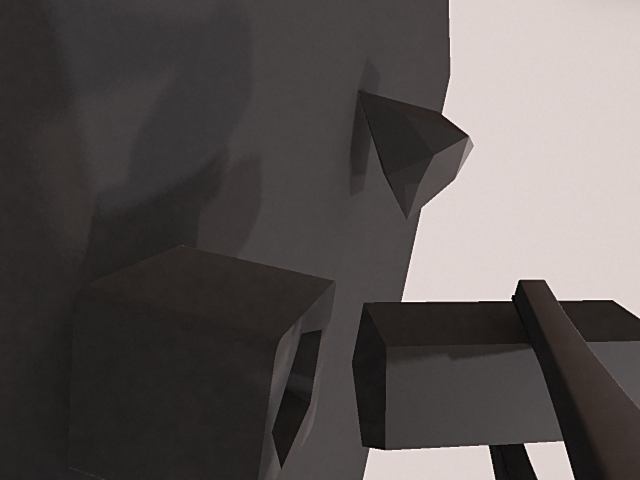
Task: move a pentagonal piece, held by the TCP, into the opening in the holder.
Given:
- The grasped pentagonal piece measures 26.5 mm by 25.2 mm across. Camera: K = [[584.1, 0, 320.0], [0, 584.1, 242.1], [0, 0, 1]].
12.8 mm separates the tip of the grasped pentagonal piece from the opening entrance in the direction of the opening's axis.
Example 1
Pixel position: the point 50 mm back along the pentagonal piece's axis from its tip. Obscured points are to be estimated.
(625, 372)

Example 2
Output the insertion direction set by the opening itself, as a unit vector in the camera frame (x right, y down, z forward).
[-0.95, -0.21, 0.23]

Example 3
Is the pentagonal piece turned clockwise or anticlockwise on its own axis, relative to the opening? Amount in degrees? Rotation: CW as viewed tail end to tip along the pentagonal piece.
anticlockwise, 23°

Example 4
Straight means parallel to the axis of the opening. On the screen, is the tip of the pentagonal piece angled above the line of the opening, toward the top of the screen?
No

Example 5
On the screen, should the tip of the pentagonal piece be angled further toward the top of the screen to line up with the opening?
Yes

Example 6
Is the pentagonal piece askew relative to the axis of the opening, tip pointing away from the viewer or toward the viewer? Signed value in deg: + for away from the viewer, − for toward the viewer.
-20

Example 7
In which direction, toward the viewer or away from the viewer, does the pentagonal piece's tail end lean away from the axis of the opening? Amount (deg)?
away, 20°

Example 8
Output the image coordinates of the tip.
(368, 380)

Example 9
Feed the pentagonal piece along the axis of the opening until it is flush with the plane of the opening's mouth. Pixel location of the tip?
(300, 362)

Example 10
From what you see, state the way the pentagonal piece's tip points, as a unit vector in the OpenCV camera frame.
[-0.99, -0.01, -0.16]

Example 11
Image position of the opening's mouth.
(298, 392)

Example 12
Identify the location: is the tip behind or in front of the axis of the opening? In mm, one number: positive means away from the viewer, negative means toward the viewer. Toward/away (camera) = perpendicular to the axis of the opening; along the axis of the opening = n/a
-5.8

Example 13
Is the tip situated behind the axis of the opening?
no
